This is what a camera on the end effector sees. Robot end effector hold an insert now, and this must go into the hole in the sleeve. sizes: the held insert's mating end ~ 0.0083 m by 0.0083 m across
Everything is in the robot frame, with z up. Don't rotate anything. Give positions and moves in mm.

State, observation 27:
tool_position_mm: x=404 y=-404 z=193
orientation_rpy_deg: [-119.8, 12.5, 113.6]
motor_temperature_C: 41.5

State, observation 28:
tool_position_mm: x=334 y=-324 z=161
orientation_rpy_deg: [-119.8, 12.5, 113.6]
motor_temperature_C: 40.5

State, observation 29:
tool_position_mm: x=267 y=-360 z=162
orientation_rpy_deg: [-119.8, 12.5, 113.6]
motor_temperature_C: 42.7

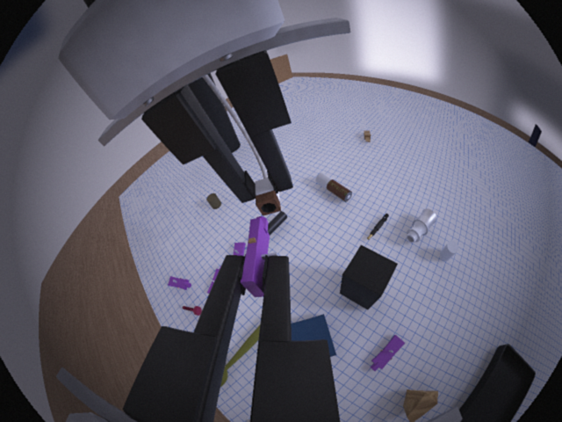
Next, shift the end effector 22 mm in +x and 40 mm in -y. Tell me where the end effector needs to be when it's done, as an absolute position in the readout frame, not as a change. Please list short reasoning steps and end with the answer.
Now at x=267 y=-360 z=162
Move by x=22 y=-40 z=0
x: 267 + 22 = 289
y: -360 - 40 = -400
z: 162 + 0 = 162
Answer: x=289 y=-400 z=162
